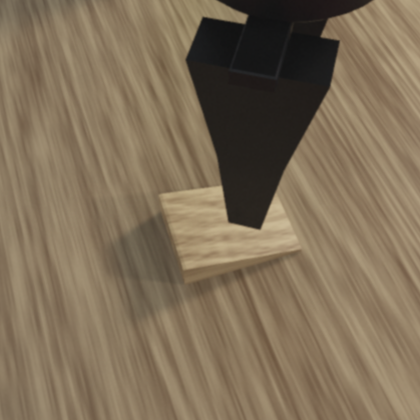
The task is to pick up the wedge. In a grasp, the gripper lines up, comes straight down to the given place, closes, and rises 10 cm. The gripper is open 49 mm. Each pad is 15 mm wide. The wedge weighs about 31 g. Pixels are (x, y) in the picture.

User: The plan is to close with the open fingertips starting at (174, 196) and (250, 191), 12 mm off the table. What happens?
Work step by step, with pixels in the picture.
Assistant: Way in: a finger hits the wedge at (167, 198).
Answer: A finger hits the wedge on the way in.
